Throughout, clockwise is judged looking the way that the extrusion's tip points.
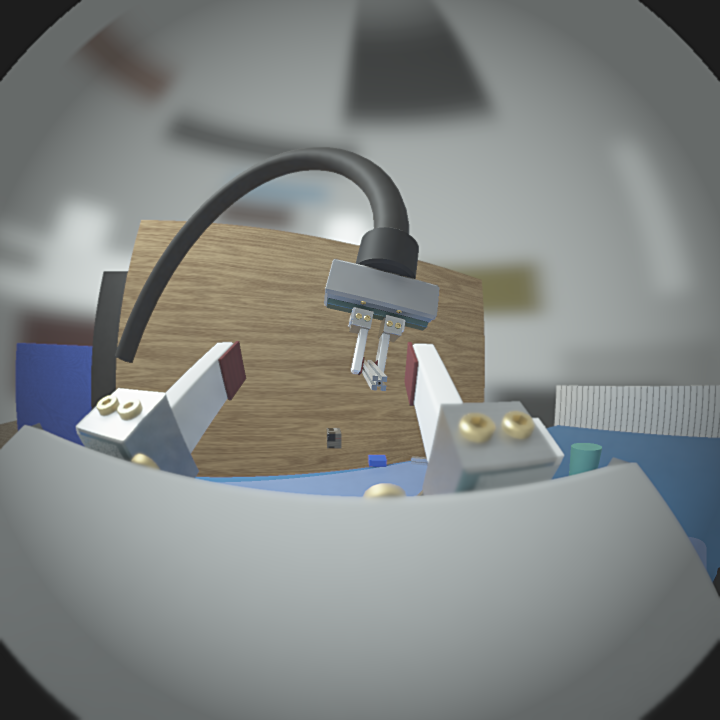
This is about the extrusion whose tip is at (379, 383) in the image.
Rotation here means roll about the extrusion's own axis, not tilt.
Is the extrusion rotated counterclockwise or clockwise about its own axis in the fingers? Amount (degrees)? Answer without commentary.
Clockwise, 8°

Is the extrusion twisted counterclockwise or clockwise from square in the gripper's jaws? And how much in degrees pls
Clockwise, 8°
